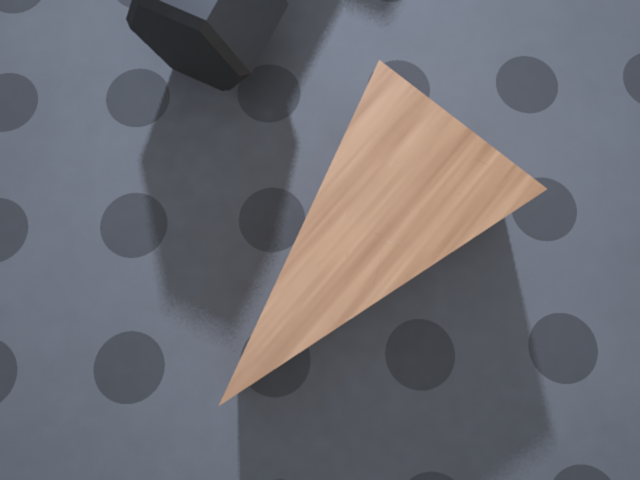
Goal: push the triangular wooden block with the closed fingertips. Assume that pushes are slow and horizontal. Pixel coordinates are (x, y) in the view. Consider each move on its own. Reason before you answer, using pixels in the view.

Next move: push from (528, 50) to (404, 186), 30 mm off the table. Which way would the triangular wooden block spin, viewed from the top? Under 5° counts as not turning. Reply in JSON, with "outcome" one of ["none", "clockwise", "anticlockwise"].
Center of mass: (379, 222)
Looking along the push, its line passes 1 mm right of the center of mass.
That leaves almost no lever to turn it.
Answer: {"outcome": "none"}

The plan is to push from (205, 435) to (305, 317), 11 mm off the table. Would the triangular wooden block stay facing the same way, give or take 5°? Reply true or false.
Center of mass: (379, 222)
Looking along the push, its line passes 2 mm right of the center of mass.
That leaves almost no lever to turn it.
Answer: true

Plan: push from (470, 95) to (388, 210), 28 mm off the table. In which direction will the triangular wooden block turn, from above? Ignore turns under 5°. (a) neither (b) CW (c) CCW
Center of mass: (379, 222)
The line of the push goes through the center of mass.
That leaves almost no lever to turn it.
Answer: a
